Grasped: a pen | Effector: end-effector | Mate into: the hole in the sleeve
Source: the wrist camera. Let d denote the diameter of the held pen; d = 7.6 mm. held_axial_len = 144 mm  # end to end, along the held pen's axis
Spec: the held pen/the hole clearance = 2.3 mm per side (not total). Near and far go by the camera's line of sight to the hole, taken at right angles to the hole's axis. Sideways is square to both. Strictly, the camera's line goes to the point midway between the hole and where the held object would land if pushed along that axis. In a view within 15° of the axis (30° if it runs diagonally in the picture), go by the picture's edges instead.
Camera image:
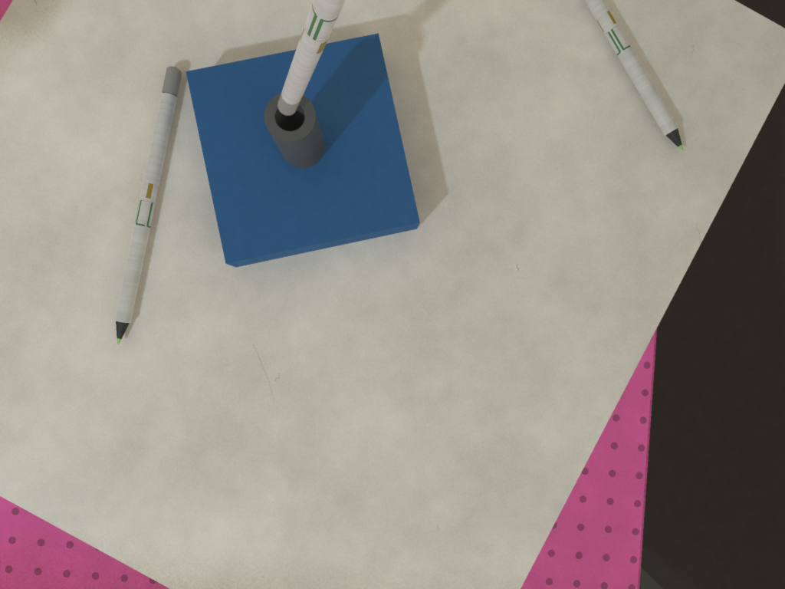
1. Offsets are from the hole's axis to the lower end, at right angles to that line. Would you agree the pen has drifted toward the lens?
No
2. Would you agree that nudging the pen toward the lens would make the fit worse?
No
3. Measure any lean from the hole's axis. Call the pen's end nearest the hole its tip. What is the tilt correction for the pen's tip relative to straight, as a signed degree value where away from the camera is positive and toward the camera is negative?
-8°
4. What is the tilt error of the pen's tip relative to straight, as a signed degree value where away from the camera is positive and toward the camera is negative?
+8°
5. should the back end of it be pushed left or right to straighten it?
left
